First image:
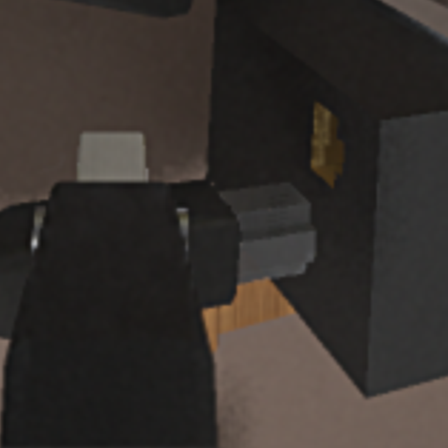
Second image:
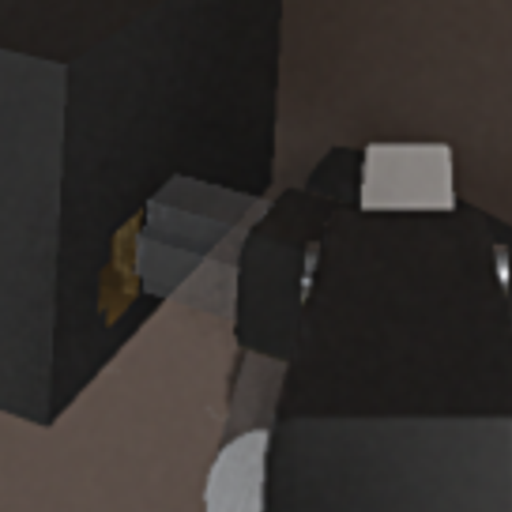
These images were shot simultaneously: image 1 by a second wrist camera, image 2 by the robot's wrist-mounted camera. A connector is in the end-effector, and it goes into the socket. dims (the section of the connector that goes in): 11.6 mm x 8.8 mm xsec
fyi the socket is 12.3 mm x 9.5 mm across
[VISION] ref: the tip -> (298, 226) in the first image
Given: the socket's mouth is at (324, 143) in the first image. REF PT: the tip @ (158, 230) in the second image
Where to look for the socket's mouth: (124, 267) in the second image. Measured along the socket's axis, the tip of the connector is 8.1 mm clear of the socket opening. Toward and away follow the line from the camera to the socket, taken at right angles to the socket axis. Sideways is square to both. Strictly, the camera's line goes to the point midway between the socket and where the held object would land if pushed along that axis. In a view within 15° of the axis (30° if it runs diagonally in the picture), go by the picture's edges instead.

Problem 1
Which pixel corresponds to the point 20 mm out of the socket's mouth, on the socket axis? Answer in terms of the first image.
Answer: (224, 158)
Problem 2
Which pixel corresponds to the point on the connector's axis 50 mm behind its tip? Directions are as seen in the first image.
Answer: (11, 271)
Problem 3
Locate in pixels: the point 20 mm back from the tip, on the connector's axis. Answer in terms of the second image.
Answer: (299, 274)
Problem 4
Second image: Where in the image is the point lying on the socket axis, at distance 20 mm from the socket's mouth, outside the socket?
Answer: (256, 308)
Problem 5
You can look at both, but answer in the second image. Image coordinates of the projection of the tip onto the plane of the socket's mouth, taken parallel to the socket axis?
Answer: (104, 214)
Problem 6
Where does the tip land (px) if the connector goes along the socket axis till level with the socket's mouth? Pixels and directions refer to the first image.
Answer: (339, 218)
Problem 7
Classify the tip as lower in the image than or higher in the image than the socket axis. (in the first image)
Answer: lower
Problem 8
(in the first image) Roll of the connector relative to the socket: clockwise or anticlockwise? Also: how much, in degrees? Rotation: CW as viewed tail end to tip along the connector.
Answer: 0.0 deg
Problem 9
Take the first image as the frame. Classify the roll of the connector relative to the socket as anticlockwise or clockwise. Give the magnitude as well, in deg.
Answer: 0.0 deg
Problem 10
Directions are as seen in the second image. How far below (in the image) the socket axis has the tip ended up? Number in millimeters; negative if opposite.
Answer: -5.0
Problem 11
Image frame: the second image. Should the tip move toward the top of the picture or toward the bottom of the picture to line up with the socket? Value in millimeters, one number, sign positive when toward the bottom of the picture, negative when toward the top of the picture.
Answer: +5.0
